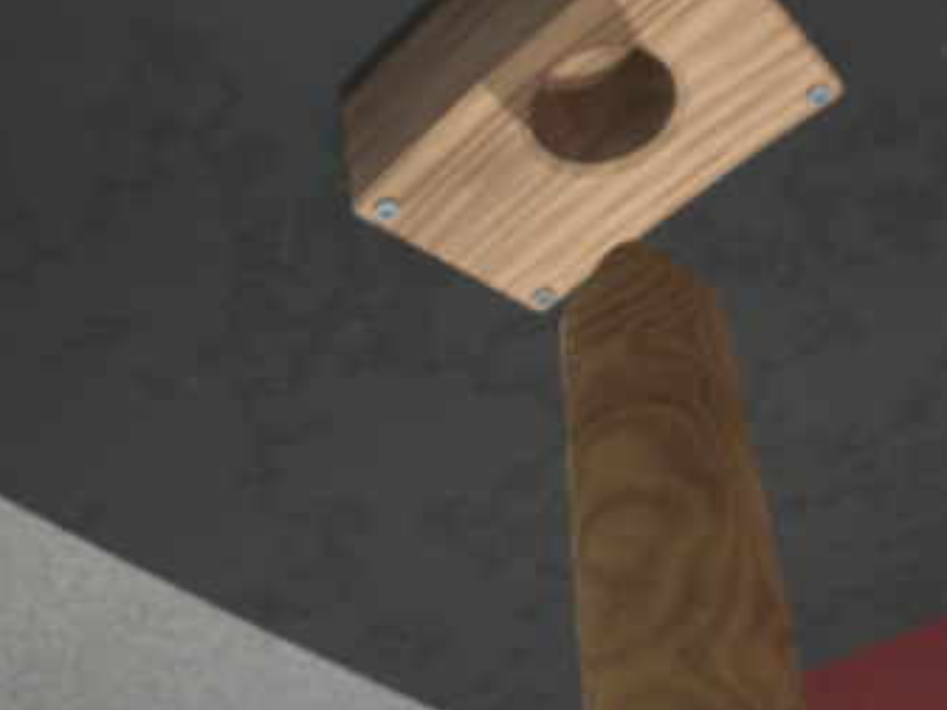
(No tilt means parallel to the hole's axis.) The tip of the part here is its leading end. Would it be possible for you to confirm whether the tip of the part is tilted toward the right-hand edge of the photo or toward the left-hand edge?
It is tilted toward the right-hand edge.

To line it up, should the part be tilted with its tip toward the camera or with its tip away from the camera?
Tilt it 10° with its tip toward the camera.

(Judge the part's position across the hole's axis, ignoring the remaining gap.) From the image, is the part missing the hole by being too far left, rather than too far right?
Yes

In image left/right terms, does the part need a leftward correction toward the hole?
No
